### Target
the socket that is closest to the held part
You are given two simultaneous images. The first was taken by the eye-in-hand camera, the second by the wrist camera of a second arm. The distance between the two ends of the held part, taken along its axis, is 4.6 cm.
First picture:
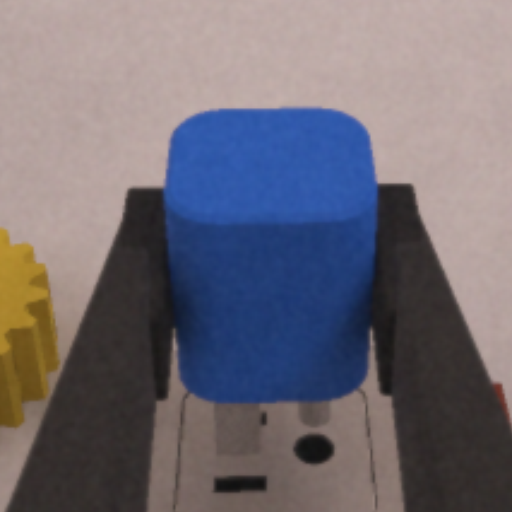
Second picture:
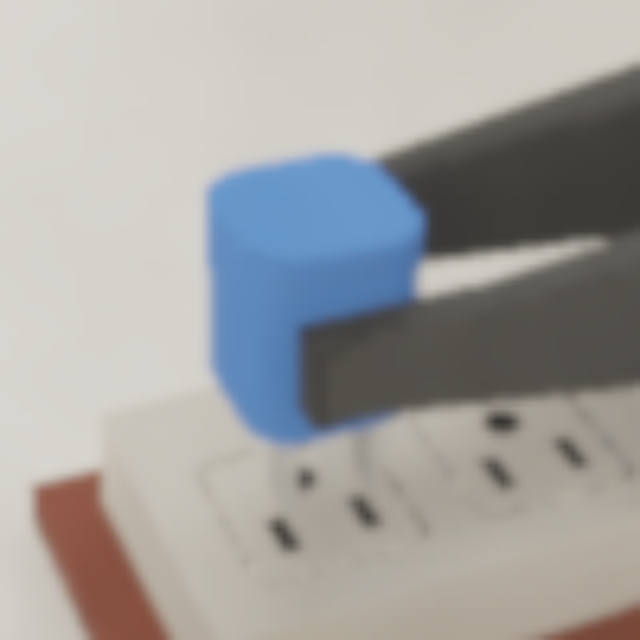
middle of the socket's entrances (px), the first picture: [275, 449]
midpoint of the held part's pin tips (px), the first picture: [274, 418]
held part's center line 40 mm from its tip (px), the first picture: [271, 195]
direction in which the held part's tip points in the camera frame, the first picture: [-0.01, 0.82, 0.57]
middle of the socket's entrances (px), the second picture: [310, 501]
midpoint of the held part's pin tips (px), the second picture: [311, 467]
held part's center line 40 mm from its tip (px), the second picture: [313, 238]
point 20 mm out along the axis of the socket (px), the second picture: [311, 395]
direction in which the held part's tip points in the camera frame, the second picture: [-0.07, 0.84, 0.53]
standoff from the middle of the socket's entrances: 6.6 mm
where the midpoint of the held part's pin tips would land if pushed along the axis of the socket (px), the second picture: [310, 501]
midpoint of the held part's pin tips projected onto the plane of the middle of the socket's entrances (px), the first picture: [275, 449]
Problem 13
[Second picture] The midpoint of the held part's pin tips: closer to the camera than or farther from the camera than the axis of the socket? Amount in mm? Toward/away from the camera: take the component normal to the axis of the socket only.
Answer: 0.0 mm
